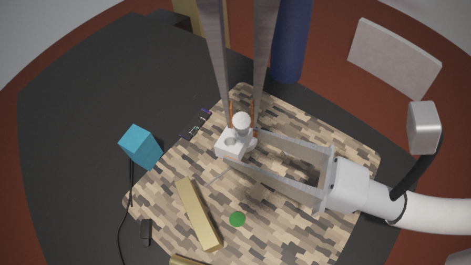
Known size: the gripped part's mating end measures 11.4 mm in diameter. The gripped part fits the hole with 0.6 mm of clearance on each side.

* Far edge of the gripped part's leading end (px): (242, 125)
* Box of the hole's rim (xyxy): [224, 136, 236, 145]
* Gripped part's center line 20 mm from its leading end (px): (242, 125)
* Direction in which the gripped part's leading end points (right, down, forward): [0.06, 0.20, 0.98]
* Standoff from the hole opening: 28 mm
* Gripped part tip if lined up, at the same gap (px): (228, 123)
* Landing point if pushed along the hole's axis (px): (243, 148)
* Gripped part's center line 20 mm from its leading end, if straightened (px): (242, 115)
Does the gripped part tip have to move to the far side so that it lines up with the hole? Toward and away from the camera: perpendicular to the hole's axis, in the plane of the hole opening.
Yes
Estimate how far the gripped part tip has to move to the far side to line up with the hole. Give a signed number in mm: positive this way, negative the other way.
11
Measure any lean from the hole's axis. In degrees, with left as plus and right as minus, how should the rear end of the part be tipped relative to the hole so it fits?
-2°
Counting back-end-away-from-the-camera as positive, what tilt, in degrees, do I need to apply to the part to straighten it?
28 degrees
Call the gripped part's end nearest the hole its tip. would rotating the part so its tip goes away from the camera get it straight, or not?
no
